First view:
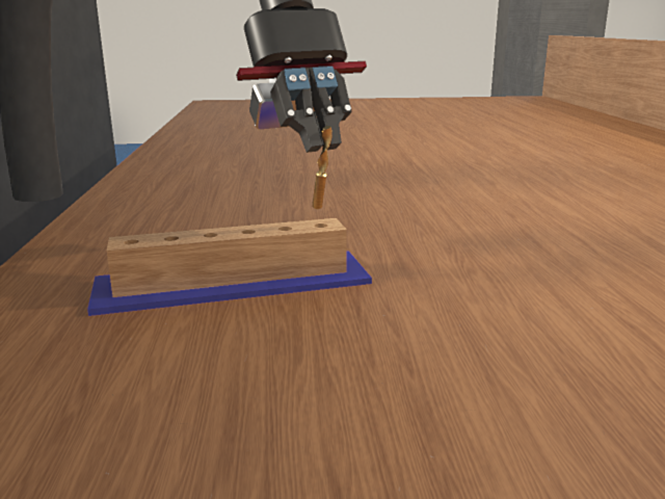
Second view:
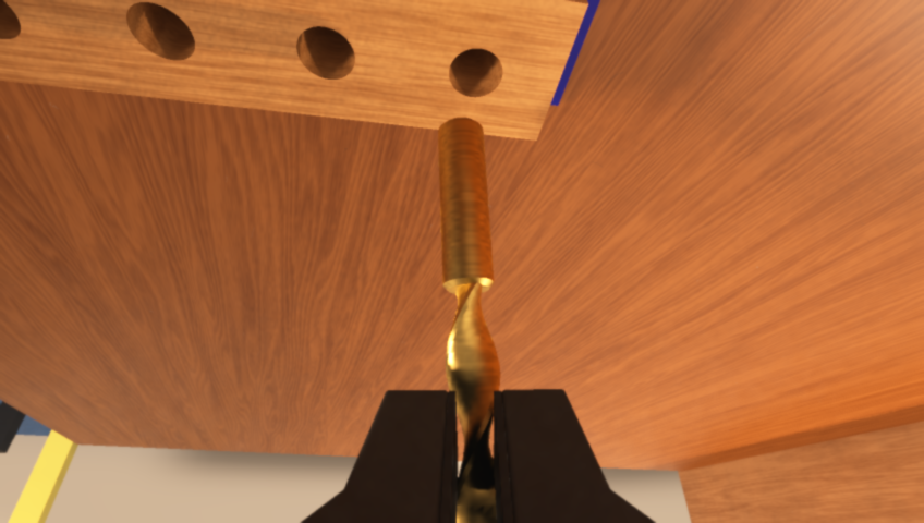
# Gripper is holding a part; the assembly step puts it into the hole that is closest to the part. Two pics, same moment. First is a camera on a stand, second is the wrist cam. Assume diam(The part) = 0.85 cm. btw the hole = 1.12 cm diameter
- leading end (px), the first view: (317, 207)
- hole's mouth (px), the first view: (320, 225)
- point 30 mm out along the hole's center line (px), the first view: (320, 190)
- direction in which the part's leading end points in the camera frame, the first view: [-0.13, 0.83, 0.54]
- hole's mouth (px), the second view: (475, 74)
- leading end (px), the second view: (460, 128)
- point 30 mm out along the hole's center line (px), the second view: (481, 181)
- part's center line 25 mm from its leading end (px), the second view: (466, 254)
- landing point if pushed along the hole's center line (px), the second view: (459, 75)
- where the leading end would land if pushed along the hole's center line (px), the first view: (317, 226)

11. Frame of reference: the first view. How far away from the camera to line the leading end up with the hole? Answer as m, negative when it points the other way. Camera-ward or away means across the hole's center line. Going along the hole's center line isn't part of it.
0.002

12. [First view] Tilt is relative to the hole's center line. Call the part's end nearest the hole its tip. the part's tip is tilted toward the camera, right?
no

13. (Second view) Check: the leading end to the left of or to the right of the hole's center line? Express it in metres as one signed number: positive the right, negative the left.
-0.003
